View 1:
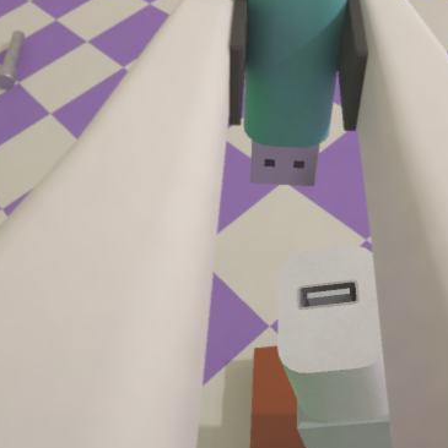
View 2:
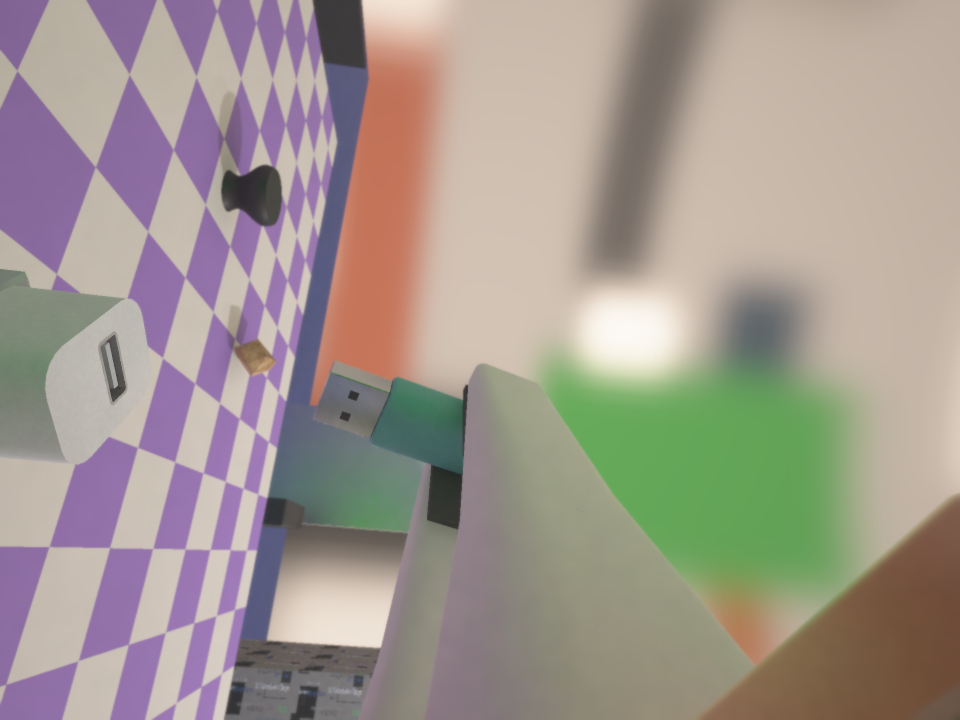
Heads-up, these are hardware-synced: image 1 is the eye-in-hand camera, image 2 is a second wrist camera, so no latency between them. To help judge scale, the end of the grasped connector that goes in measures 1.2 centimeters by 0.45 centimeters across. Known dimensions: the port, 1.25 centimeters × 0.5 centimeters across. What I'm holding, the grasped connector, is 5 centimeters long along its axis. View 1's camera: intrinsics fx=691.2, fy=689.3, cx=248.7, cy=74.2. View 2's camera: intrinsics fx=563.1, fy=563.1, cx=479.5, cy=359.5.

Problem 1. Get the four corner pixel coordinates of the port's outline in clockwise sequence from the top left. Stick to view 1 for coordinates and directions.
(300, 288), (355, 281), (356, 301), (300, 307)
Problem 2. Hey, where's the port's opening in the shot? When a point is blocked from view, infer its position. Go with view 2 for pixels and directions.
(113, 368)
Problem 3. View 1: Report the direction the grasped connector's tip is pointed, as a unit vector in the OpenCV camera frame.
[-0.03, 0.80, 0.61]
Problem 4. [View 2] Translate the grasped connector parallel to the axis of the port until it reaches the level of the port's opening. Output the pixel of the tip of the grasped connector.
(108, 367)
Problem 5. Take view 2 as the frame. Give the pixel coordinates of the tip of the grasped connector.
(323, 389)
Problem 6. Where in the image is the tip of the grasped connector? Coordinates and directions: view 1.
(282, 176)
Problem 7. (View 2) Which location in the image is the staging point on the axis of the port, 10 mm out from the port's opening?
(168, 374)
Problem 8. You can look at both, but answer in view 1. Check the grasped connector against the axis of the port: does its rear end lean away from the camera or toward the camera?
toward
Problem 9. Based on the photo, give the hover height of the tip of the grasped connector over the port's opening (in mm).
39.7
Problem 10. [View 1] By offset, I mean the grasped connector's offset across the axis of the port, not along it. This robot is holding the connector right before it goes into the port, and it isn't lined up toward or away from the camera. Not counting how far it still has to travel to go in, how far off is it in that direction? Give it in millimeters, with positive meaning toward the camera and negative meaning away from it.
+1.1 mm
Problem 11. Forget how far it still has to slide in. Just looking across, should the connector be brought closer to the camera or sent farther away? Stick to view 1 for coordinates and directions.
farther away
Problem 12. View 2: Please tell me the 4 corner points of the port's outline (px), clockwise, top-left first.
(99, 346), (114, 333), (126, 389), (112, 403)
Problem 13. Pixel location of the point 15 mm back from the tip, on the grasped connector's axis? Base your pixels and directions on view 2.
(396, 414)
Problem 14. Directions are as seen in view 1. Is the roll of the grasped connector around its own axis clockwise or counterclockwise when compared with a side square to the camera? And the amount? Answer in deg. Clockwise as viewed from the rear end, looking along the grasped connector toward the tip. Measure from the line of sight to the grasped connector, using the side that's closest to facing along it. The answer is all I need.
3° counterclockwise
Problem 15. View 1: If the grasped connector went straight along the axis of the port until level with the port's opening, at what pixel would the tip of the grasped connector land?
(323, 300)
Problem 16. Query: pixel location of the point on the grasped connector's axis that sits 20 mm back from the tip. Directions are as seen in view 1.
(289, 94)
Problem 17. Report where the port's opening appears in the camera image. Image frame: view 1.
(327, 294)
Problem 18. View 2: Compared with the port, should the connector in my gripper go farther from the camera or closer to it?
It should go farther from the camera.
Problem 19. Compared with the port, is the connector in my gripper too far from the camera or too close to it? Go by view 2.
It's too close to the camera.
